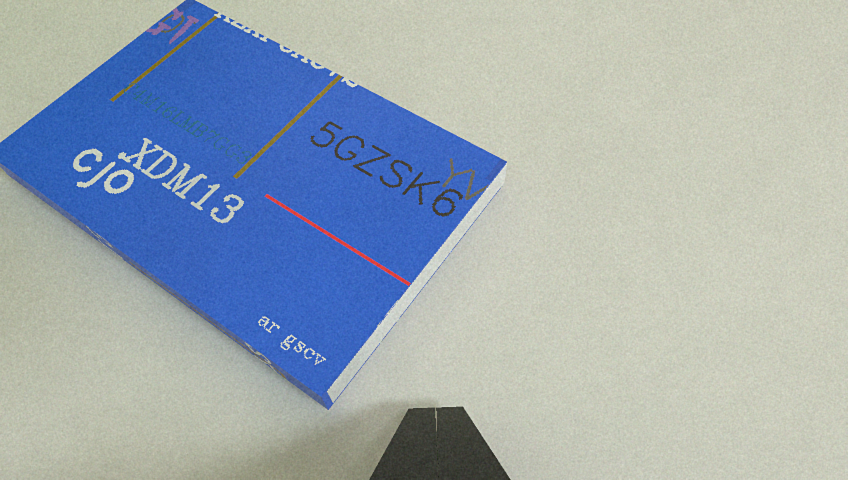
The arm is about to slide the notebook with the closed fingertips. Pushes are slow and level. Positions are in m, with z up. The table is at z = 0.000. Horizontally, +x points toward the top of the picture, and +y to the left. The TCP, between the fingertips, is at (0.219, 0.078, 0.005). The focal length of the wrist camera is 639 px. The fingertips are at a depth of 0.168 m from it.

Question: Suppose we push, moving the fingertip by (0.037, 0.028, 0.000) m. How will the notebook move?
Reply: It slides along with almost no turn.

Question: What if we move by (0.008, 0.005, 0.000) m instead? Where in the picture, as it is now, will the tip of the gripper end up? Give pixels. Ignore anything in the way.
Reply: (415, 389)

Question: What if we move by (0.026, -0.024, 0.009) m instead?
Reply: (523, 312)
